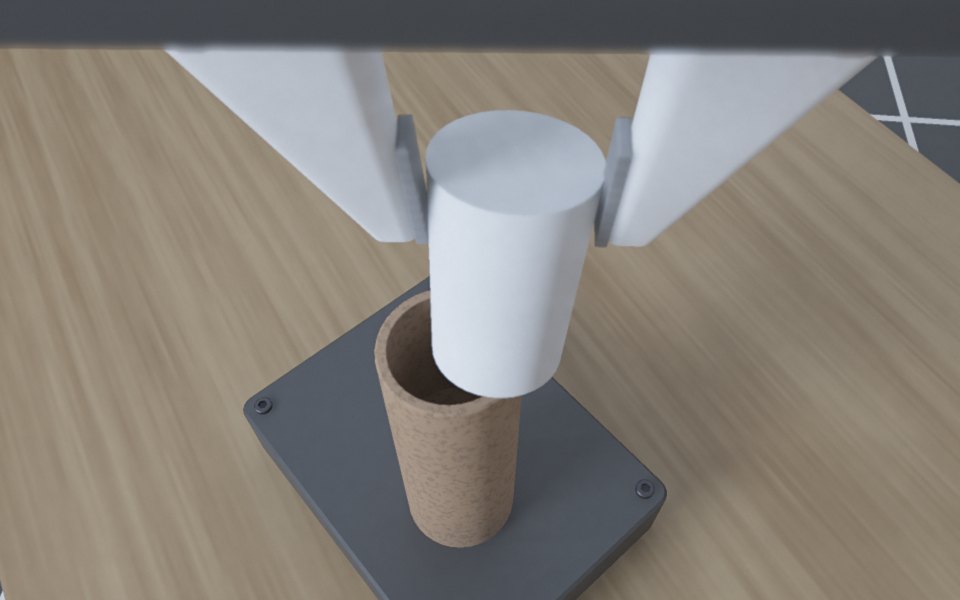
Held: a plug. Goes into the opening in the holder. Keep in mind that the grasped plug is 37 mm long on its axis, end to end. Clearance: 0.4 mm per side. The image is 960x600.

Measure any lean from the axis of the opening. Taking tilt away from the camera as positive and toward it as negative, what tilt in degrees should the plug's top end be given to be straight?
-10.4°
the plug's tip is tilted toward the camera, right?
yes
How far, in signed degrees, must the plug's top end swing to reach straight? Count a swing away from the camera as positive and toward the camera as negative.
-10.4°
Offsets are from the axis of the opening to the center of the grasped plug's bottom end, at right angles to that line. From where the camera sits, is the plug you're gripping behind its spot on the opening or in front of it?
In front
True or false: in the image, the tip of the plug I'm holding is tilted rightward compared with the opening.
False
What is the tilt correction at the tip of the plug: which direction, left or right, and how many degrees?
Right, 3.7°
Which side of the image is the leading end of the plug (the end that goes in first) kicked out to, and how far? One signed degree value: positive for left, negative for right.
3.7°
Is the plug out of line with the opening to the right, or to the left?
right
